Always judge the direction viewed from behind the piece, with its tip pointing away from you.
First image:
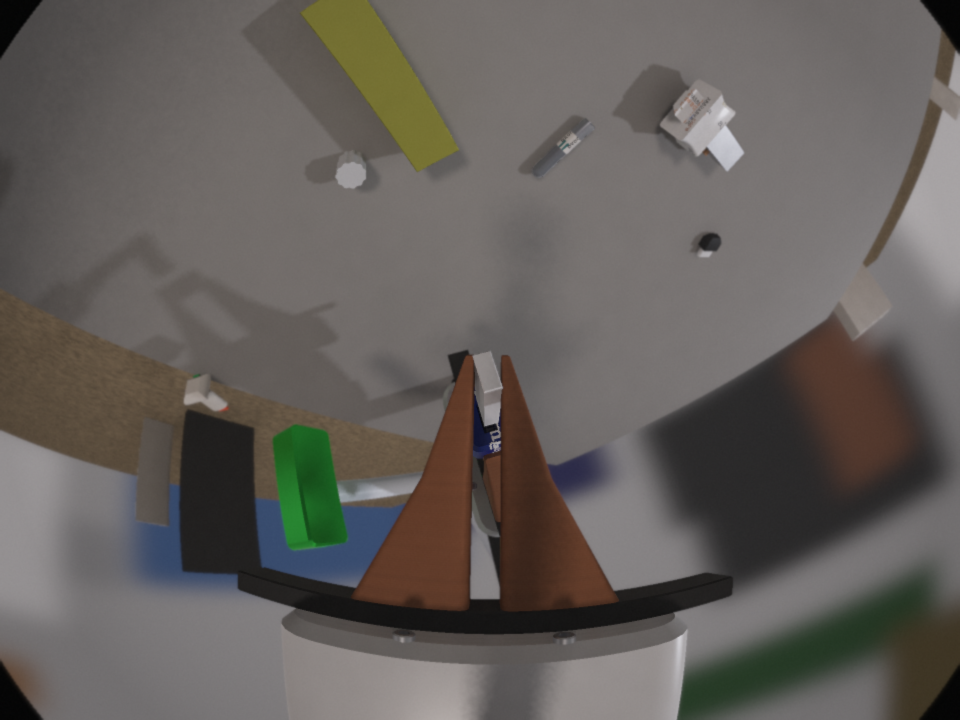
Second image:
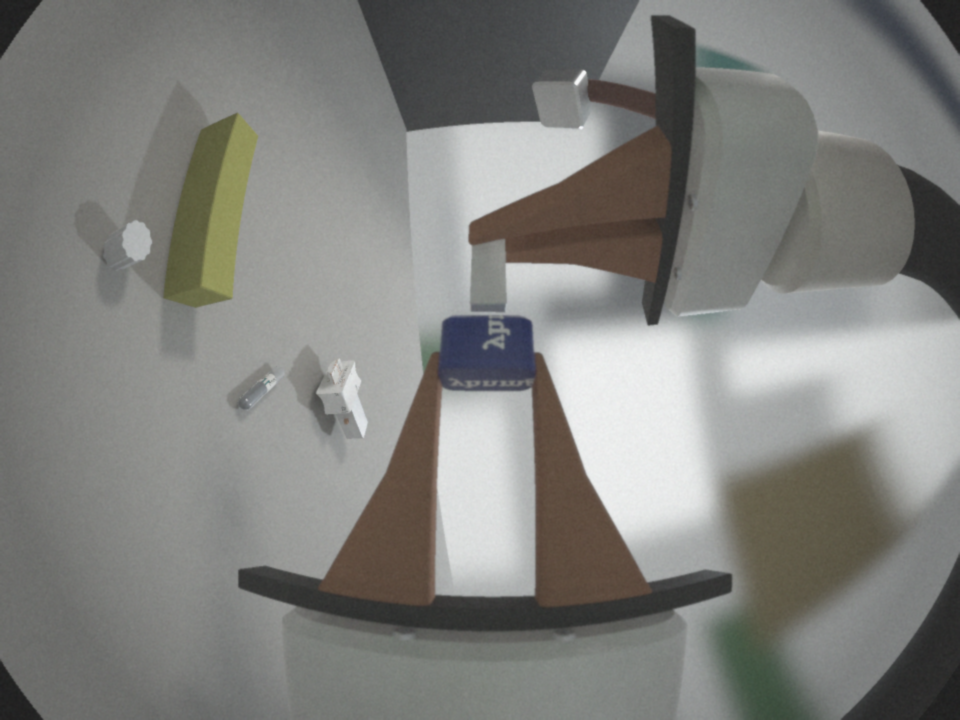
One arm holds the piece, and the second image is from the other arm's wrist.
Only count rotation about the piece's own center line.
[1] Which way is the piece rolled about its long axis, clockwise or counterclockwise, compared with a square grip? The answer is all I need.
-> Counterclockwise
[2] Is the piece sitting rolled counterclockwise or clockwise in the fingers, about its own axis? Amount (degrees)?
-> Counterclockwise, 16.9°
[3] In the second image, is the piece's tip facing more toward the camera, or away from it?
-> Toward
